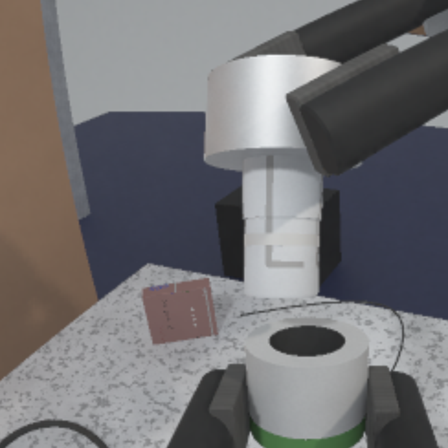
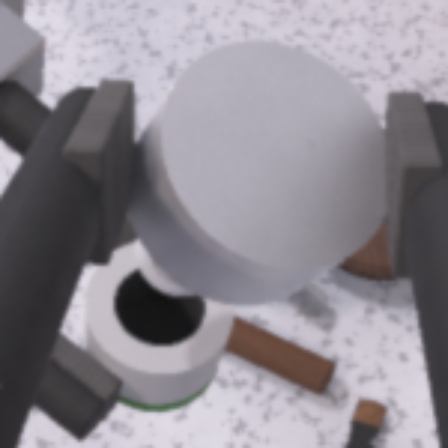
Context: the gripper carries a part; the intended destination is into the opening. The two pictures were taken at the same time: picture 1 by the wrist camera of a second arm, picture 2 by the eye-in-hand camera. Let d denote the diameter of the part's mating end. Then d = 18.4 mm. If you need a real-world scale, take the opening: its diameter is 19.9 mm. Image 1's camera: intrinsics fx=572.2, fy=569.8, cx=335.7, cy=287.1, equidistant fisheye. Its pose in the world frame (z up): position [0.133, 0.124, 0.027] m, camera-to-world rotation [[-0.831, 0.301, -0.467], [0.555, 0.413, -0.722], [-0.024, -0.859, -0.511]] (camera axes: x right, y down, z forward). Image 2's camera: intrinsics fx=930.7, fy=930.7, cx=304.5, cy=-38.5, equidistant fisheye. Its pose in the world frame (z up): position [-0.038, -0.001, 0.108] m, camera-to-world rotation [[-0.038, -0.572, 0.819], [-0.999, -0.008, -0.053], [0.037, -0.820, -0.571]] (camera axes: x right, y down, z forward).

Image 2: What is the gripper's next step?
Swing the part's back end 14 degrees left and 8 degrees to the far side, pivoting on its tip. Shift the part 1.9 mm left and 6.2 mm to the near side. Then guide it straight in.
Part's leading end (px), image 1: (281, 295)
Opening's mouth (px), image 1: (307, 340)
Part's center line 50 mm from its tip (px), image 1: (285, 99)
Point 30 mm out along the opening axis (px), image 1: (306, 226)
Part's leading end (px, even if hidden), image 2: (177, 254)
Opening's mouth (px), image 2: (159, 304)
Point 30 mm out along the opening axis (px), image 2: (170, 237)
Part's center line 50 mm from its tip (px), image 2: (270, 161)
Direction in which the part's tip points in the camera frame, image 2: [-0.41, 0.56, 0.72]
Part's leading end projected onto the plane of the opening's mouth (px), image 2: (172, 281)
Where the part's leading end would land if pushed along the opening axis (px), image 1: (282, 341)
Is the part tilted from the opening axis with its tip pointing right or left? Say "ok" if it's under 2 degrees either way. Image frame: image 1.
ok
